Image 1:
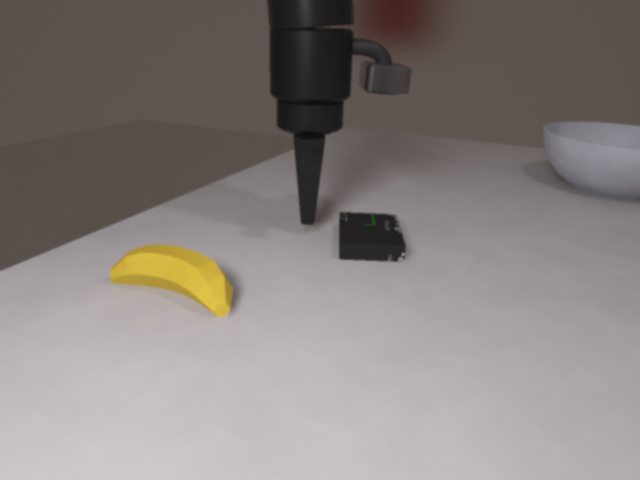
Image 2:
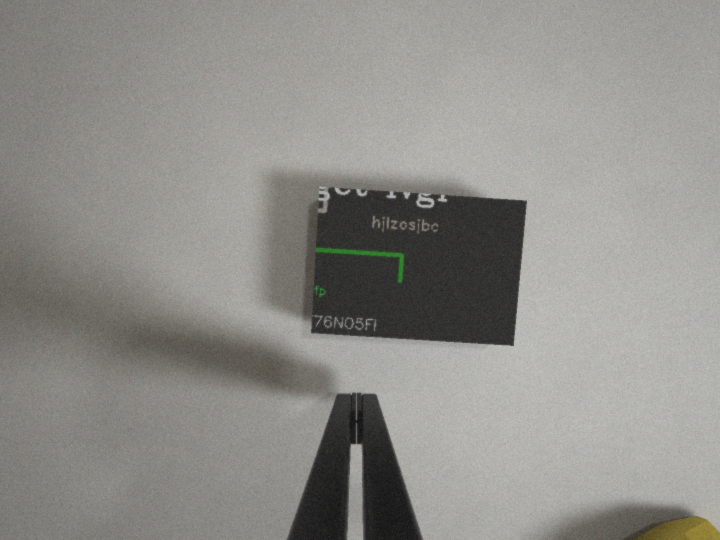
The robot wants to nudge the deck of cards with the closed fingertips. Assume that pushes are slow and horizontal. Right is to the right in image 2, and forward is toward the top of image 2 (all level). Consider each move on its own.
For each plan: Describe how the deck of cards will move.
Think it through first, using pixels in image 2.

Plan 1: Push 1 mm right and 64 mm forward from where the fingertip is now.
Center of mass: (414, 266)
Path: (356, 407) to (358, 257)
Looking along the push, its line passes 24 mm left of the center of mass.
Pushing on the left turns it clockwise.
Answer: It slides, and turns clockwise by about 35° (seen from above).

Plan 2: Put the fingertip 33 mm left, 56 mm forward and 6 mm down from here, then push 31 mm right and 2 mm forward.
Center of mass: (414, 266)
Path: (280, 275) to (353, 270)
The line of the push goes through the center of mass.
That leaves almost no lever to turn it.
Answer: It slides along with almost no turn.

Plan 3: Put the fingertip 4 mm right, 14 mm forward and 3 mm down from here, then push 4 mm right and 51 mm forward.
Center of mass: (414, 266)
Path: (366, 371) to (376, 253)
Looking along the push, its line passes 17 mm left of the center of mass.
Pushing on the left turns it clockwise.
Answer: It slides, and turns clockwise by about 25° (seen from above).
